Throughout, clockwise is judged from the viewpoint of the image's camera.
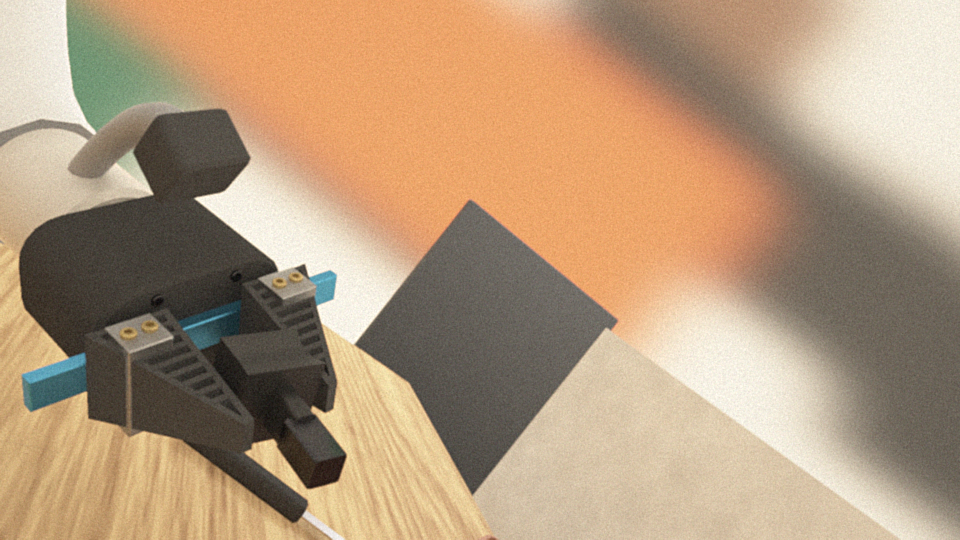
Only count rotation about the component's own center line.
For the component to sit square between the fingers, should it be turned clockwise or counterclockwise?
Counterclockwise
